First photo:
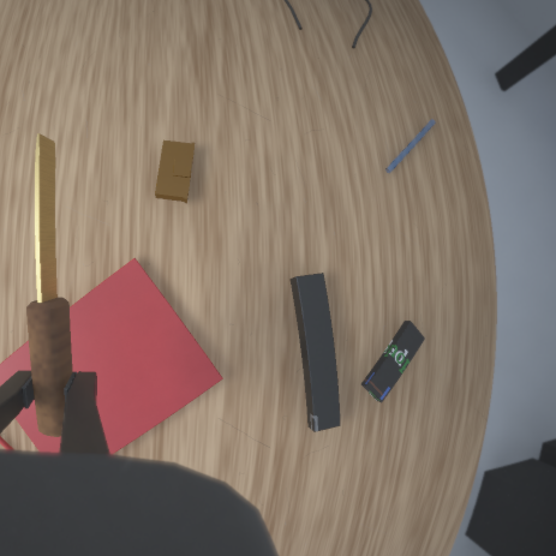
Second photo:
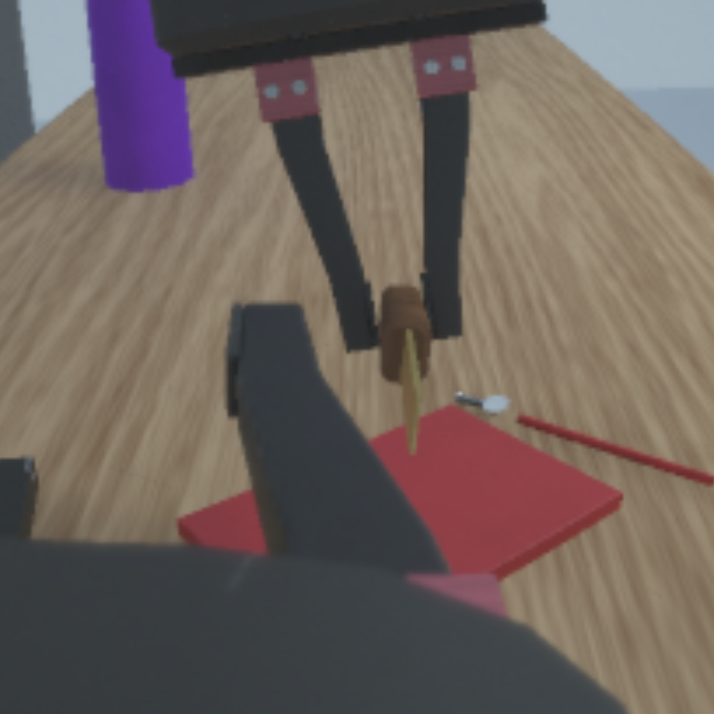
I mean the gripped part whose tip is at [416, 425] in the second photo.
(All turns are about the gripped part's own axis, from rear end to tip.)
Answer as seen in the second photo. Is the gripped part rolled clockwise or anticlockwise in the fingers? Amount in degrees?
Clockwise, 13°
